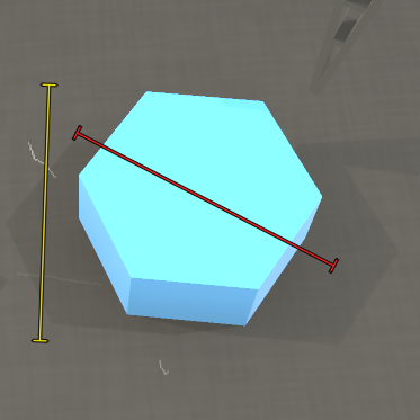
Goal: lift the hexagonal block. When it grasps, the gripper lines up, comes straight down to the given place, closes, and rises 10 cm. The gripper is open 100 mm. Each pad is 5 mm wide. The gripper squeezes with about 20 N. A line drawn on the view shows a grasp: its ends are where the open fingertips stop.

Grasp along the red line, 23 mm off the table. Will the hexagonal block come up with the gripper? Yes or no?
Yes
